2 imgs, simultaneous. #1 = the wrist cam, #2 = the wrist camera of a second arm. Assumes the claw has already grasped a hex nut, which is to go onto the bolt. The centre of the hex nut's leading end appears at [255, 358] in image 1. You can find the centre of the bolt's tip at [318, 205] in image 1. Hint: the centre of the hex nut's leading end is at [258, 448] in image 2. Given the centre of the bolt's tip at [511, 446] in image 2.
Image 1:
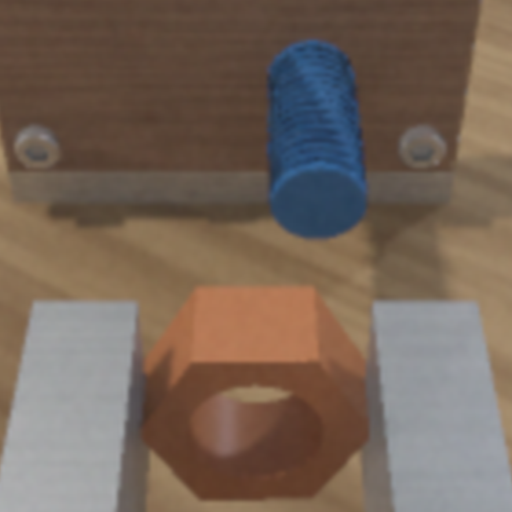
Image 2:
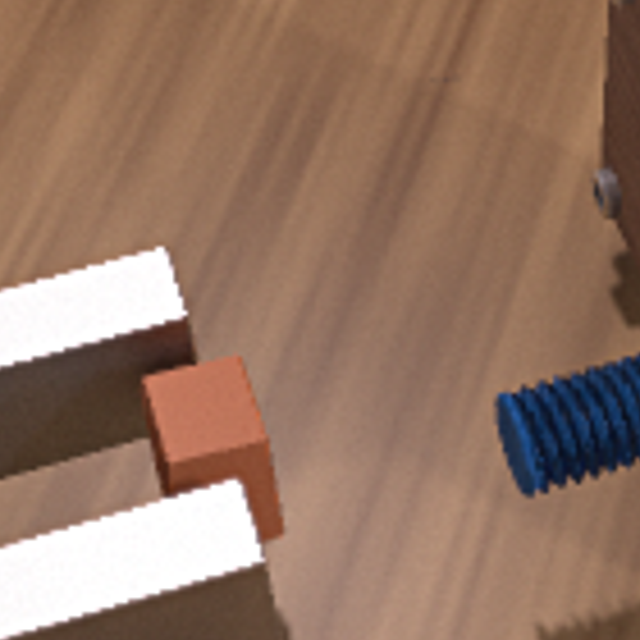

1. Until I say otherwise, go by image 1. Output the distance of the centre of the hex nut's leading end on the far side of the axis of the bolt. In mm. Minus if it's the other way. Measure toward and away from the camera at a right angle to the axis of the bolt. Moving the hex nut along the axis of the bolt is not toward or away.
-2.1
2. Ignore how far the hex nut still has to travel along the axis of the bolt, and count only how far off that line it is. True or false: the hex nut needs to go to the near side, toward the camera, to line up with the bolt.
False
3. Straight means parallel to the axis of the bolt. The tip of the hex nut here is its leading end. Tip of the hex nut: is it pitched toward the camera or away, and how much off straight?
Away, 4°
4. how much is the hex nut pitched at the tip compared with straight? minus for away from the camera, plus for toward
-4°
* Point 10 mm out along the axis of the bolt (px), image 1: [322, 263]
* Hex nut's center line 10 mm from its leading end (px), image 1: [255, 433]
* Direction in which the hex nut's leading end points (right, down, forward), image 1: [0.00, -0.66, 0.76]
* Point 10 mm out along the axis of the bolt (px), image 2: [421, 472]
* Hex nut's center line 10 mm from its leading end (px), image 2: [165, 471]
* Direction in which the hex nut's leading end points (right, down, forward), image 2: [0.95, -0.23, 0.22]
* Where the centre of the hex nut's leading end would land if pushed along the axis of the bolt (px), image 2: [488, 382]
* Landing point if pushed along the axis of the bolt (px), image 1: [255, 193]
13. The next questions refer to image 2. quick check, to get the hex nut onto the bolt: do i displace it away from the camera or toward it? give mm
toward the camera, 2.5 mm
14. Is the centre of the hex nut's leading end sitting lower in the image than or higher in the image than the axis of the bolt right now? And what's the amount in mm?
7.3 mm higher
